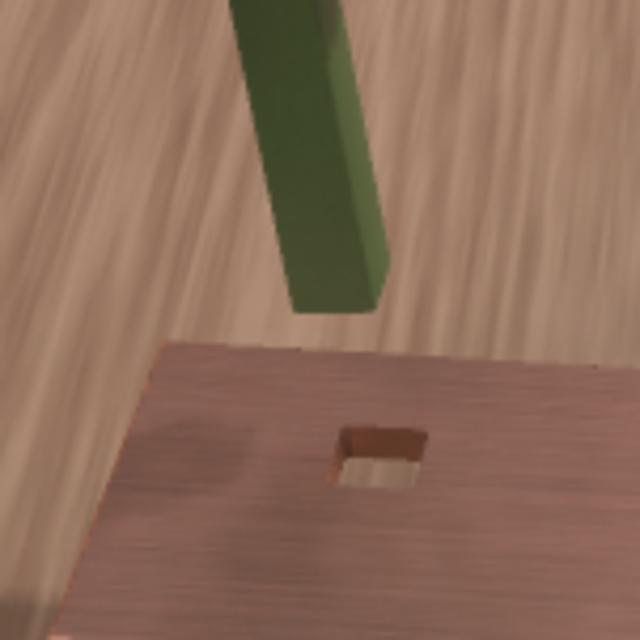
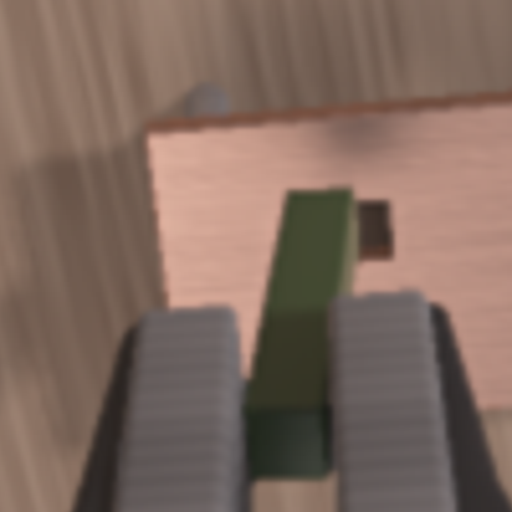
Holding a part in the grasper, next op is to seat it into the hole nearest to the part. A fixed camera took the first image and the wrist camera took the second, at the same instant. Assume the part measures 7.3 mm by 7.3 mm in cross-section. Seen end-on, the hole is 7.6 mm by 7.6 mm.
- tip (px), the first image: (342,290)
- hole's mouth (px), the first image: (377,457)
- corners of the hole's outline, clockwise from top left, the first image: (342,424), (429,430), (412,490), (324,484)
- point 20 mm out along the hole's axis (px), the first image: (359,268)
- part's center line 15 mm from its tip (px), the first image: (314,146)
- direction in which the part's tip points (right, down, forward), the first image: [0.11, 0.87, 0.48]
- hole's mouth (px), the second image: (358,231)
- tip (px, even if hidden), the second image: (322,218)
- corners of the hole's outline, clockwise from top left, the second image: (321,203), (390,198), (395,259), (327,265)
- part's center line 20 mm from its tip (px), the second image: (307,307)
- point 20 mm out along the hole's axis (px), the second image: (364,315)
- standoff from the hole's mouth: 12 mm
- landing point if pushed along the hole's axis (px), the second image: (320,173)
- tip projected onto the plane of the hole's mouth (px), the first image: (353,397)
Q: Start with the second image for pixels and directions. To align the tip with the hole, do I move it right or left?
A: right
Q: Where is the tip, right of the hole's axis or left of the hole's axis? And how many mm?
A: 4 mm left
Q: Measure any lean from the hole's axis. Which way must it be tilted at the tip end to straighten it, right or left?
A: left
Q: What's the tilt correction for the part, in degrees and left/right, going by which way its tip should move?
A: 5° left
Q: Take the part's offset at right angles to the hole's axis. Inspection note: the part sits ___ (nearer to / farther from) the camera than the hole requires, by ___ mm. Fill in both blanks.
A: Nearer to, 7 mm
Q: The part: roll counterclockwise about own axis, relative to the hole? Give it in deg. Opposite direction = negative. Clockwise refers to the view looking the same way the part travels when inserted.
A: 0
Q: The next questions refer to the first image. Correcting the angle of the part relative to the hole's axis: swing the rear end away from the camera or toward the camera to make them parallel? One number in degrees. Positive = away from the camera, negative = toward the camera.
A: -2
